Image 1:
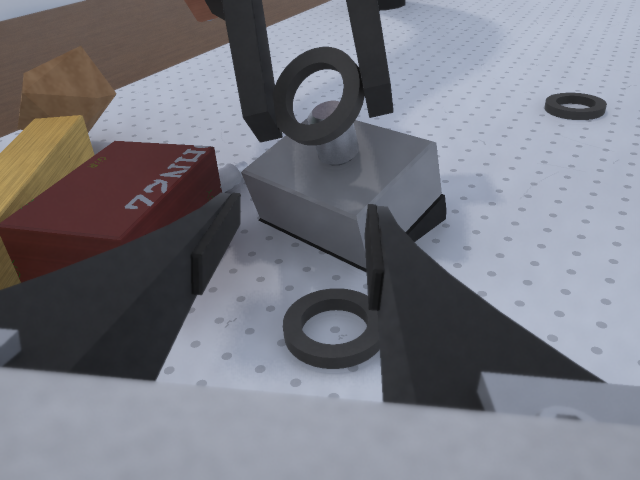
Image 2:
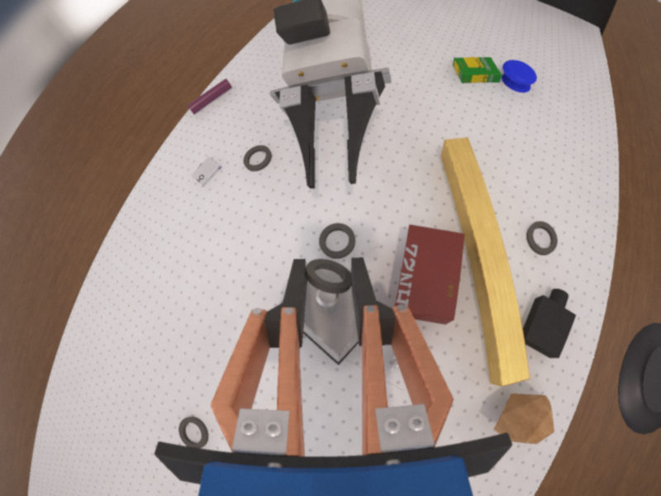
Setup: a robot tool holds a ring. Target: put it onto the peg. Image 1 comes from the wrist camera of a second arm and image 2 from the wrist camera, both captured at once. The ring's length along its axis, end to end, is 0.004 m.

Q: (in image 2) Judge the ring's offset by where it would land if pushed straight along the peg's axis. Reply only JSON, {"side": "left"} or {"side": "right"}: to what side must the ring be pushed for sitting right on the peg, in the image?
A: {"side": "left"}
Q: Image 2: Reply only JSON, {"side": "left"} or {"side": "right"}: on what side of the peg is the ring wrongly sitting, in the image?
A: {"side": "right"}
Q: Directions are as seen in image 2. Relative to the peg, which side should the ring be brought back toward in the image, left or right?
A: Left
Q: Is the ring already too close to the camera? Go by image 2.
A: No
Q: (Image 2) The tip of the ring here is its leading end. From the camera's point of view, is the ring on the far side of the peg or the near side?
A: The far side
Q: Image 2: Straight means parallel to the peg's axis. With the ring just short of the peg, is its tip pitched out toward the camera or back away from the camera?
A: Out toward the camera
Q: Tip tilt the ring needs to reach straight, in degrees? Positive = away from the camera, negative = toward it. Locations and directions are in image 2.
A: +30°
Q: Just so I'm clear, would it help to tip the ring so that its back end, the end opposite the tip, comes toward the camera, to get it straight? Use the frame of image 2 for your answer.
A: Yes
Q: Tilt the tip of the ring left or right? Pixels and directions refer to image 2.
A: Right
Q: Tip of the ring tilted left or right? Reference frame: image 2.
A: Left
